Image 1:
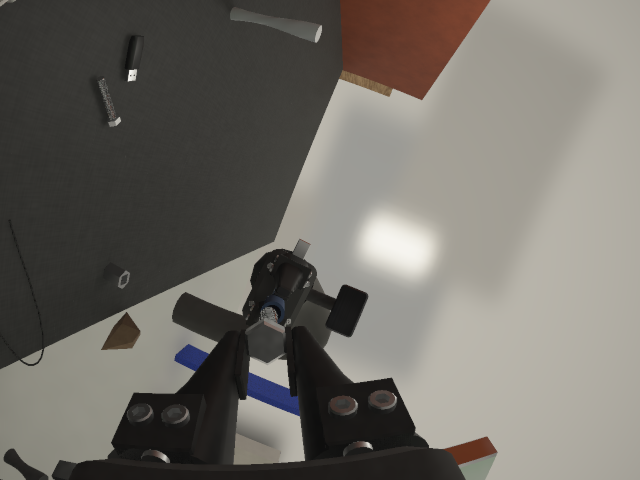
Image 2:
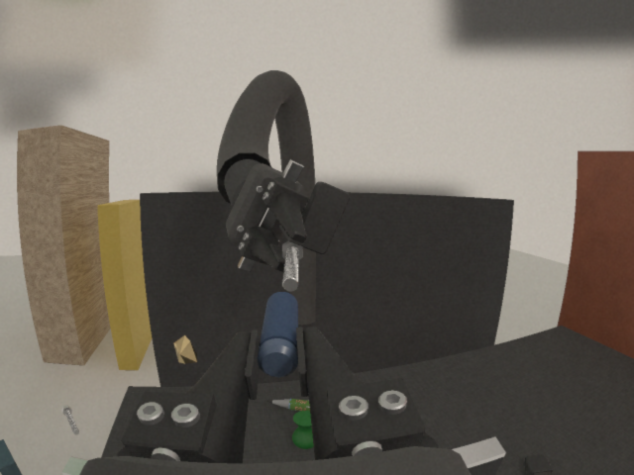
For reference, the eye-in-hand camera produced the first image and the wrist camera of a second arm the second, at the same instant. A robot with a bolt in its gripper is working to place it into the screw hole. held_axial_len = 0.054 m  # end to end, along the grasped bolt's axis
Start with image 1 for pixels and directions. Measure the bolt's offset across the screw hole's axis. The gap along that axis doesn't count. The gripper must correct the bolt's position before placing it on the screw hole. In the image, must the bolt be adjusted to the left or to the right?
To the right

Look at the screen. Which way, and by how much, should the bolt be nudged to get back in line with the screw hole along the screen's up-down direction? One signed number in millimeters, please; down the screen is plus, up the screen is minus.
+3.4 mm

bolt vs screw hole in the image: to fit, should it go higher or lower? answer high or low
low

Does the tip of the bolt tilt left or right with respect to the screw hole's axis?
Left
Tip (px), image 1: [268, 315]
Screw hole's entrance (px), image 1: [272, 313]
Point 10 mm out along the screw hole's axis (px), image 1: [271, 316]
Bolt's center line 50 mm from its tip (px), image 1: [266, 340]
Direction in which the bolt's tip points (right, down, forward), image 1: [-0.13, 0.05, 0.99]
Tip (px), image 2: [290, 284]
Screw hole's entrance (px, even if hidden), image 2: [282, 305]
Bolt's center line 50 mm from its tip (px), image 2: [292, 250]
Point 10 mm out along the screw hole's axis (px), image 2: [283, 295]
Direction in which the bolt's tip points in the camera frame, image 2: [0.04, 0.30, -0.95]
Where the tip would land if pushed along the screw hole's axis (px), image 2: [289, 310]
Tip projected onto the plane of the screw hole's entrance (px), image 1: [270, 307]

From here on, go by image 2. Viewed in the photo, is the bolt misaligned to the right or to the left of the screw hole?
Right
